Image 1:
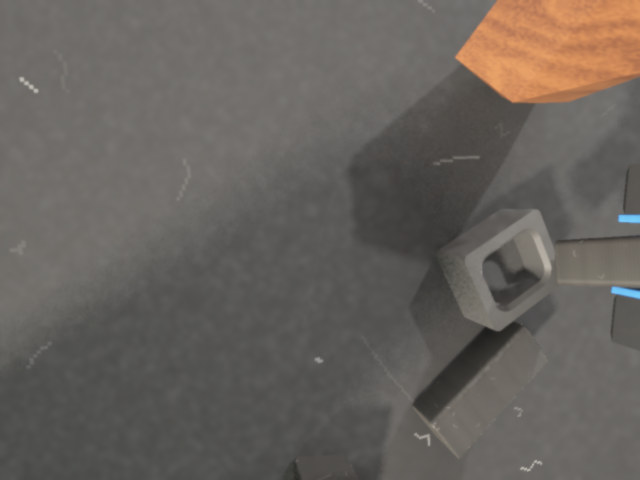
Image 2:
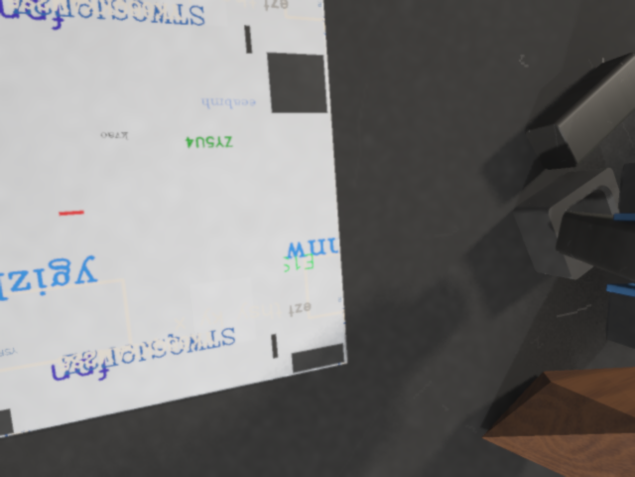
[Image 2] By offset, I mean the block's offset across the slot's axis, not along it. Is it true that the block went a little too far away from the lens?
No

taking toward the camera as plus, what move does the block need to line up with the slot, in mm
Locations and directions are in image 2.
-11 mm

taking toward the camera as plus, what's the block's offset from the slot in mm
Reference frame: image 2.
+11 mm

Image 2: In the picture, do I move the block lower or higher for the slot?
Move it higher in the picture.

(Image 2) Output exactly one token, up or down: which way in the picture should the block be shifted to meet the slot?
up

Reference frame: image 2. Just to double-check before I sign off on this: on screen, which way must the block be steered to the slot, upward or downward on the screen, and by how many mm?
Upward, 3 mm

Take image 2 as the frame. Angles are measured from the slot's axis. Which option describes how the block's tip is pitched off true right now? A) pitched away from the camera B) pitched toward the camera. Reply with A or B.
A

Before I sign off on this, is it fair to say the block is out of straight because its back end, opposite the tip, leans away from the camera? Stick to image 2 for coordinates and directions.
No

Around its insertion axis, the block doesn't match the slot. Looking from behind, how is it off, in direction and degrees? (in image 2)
Clockwise by 32°

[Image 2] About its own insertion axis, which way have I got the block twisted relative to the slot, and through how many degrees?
Clockwise, through 32 degrees.

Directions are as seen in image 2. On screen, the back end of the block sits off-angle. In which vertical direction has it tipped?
Down

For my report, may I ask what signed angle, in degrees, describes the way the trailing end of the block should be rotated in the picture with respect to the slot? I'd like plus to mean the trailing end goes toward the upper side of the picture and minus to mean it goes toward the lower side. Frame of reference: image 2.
+9°

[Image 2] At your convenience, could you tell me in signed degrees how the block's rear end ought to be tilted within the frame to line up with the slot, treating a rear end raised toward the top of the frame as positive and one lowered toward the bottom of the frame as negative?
+9°
